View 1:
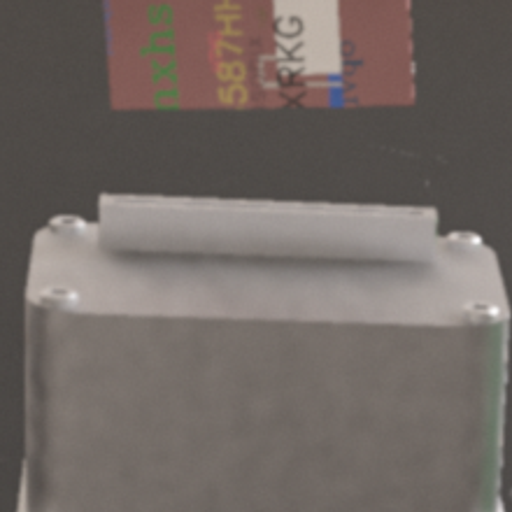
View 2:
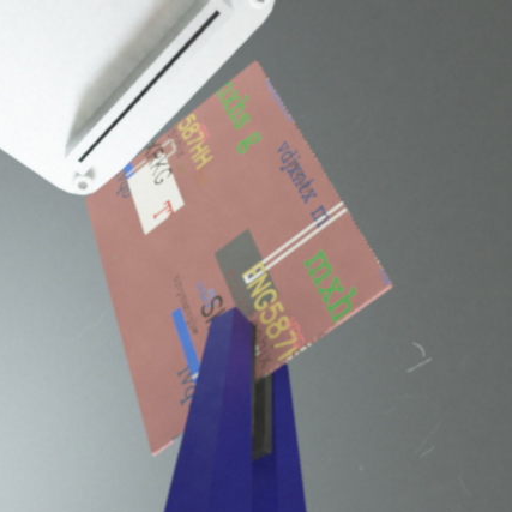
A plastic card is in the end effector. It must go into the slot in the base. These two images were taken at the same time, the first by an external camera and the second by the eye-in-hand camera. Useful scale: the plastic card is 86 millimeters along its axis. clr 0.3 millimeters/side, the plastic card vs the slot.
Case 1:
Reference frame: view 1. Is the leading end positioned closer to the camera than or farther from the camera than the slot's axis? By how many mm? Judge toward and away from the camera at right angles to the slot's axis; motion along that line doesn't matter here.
farther, 5.3 mm
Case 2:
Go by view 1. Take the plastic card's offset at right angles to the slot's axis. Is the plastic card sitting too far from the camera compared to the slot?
Yes
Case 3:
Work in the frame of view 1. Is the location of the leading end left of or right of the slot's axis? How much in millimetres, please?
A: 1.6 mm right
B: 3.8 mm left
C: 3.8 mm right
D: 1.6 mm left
D
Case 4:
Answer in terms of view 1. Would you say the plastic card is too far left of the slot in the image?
Yes
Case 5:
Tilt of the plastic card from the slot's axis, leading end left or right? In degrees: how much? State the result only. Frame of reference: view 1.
right, 5.2 degrees
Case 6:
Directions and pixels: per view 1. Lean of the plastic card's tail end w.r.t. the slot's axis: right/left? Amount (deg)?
left, 5.2 degrees
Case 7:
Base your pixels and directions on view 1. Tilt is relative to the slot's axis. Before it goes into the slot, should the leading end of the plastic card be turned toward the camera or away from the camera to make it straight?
away
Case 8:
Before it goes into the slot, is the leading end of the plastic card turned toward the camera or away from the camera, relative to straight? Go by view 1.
toward
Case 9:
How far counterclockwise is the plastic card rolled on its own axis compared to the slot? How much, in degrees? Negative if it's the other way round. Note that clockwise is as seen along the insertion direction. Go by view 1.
-10.1
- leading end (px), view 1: [263, 107]
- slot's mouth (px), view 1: [269, 206]
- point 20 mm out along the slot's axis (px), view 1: [273, 98]
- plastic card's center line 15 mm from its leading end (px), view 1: [258, 23]
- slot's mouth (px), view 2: [145, 90]
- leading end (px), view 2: [169, 131]
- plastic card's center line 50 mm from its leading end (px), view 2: [219, 254]
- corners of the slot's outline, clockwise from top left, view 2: [214, 11], [218, 15], [82, 161], [78, 158]
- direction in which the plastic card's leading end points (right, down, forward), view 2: [-0.29, -0.67, 0.68]
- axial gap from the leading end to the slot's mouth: 16.8 mm
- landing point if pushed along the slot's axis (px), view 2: [165, 99]
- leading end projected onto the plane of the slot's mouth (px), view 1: [261, 197]
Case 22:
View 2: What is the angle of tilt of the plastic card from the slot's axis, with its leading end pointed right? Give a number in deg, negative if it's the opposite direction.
-8.6
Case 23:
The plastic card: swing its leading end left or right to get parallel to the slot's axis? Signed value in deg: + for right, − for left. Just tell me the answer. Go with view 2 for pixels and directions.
8.6
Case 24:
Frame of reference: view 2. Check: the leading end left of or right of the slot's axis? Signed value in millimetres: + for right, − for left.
4.8
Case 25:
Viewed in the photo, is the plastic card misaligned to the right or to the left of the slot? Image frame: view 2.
Right
